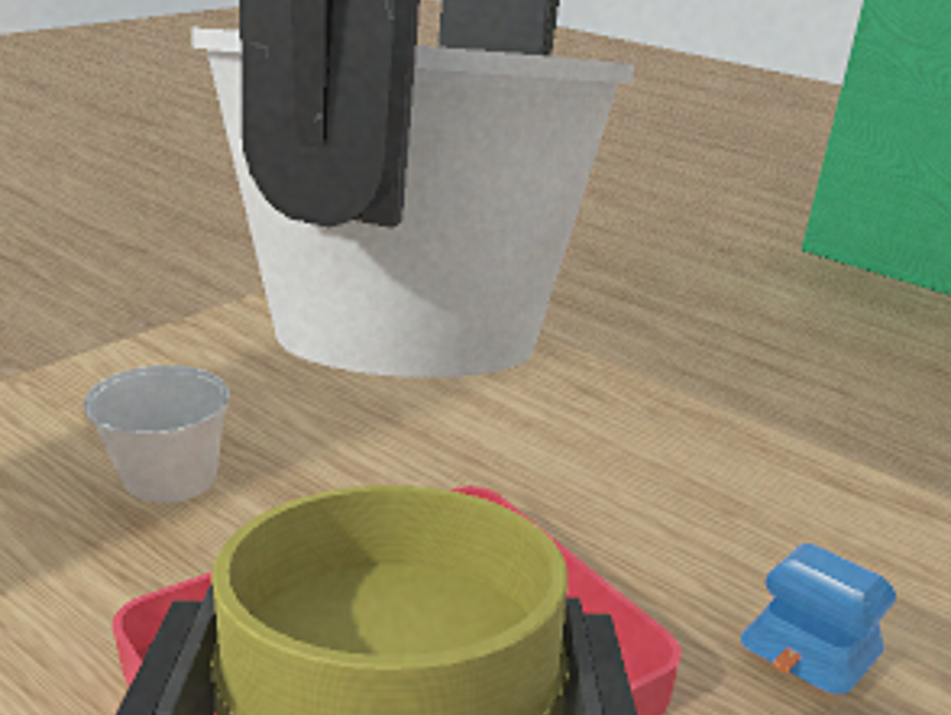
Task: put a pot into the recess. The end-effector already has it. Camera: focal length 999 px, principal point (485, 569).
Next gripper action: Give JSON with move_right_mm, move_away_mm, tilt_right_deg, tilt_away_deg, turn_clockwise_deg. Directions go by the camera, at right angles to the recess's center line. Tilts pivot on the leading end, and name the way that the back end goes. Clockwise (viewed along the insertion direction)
{"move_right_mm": -1.8, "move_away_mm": -9.1, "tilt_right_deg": -2, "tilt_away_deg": -4, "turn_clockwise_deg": 0}
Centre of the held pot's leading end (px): (406, 340)
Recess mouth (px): (392, 561)
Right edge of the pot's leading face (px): (531, 346)
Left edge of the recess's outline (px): (230, 560)
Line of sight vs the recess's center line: 59°
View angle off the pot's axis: 76°
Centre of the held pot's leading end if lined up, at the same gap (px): (393, 361)
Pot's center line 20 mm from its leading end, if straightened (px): (407, 188)
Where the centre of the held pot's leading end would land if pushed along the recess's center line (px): (404, 531)
